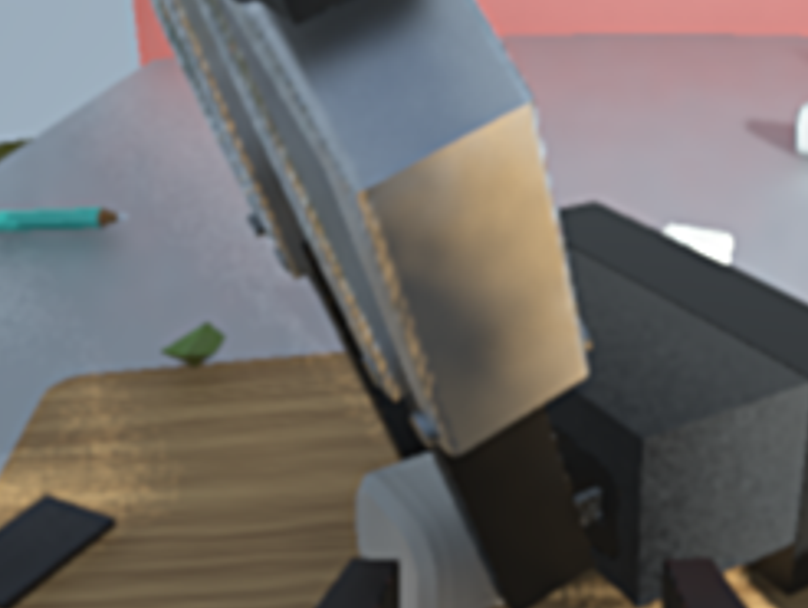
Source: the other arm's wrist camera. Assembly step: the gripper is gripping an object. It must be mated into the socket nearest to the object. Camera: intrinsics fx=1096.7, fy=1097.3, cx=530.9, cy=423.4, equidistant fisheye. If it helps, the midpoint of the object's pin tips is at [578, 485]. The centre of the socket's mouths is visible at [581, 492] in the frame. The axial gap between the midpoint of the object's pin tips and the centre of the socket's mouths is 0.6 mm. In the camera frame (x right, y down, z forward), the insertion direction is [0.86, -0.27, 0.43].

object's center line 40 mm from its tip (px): [391, 555]
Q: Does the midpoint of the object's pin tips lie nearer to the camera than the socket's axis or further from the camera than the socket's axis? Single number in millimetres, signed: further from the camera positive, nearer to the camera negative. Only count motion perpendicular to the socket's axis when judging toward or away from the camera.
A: -1.2
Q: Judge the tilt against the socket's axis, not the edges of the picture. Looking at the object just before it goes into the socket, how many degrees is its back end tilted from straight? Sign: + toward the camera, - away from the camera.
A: +3°
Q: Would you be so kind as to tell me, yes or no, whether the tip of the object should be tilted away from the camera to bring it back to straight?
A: No
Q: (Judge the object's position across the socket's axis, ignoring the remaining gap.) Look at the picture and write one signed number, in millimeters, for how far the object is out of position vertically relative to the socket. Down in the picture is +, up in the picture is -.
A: -1.4 mm
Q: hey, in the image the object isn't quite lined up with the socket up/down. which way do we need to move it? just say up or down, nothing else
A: down
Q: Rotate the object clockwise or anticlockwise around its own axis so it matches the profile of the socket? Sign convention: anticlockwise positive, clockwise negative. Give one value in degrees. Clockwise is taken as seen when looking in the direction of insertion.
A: +6
